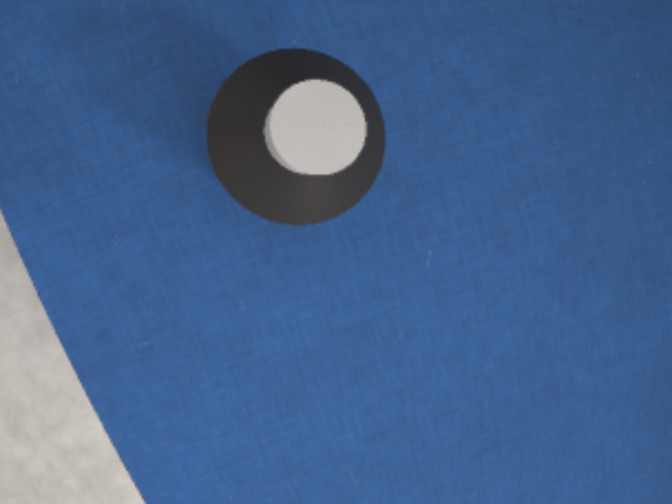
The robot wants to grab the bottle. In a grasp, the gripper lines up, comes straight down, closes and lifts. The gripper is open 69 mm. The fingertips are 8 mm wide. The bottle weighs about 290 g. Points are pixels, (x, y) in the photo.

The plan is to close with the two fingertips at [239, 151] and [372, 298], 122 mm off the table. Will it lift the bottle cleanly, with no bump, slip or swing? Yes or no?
No
